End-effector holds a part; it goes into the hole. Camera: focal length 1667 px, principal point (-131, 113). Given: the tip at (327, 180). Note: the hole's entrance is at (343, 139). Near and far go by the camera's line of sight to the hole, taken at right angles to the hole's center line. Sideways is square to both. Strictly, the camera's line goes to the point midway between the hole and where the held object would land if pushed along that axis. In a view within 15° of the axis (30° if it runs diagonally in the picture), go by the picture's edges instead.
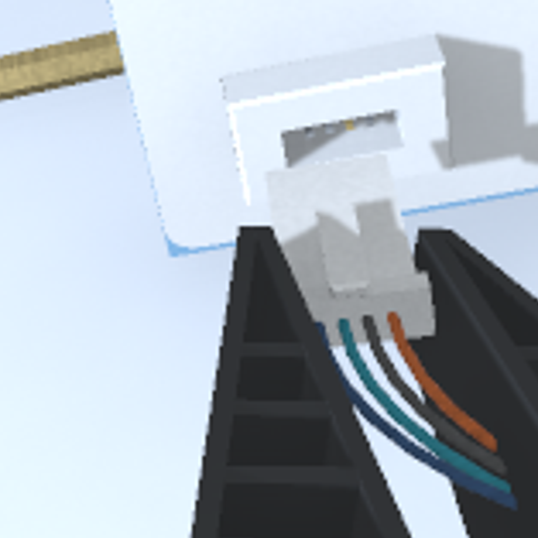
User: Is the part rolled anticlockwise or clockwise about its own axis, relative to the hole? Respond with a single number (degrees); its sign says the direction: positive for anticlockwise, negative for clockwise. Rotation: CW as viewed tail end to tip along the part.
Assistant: 0
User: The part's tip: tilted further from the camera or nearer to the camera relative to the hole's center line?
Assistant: further
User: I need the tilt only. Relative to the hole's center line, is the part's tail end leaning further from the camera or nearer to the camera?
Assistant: nearer
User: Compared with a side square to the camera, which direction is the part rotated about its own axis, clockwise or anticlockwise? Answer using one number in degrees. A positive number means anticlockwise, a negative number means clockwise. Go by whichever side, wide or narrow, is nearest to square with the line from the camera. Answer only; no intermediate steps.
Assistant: -2
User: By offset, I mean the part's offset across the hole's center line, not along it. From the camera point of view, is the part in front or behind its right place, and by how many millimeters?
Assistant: In front, 4.5 mm
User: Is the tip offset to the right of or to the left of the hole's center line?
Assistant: left
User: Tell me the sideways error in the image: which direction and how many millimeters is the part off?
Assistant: Left, 2.4 mm
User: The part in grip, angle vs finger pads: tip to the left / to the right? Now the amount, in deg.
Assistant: 6 degrees right
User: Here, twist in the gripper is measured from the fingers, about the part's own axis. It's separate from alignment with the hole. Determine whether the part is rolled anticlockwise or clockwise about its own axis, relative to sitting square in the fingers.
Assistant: anticlockwise
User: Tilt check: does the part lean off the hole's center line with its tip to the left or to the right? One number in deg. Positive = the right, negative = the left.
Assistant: +2
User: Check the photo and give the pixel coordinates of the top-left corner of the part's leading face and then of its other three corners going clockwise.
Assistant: (264, 169), (385, 151), (390, 191), (271, 208)
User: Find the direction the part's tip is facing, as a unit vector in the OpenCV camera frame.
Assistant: [0.13, -0.52, 0.85]
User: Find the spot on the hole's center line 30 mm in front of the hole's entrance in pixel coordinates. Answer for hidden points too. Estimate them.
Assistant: (410, 370)
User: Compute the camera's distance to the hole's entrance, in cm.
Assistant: 17.3 cm
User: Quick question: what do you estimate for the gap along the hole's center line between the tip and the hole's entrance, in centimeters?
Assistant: 0.97
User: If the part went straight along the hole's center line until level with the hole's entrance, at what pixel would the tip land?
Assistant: (309, 113)
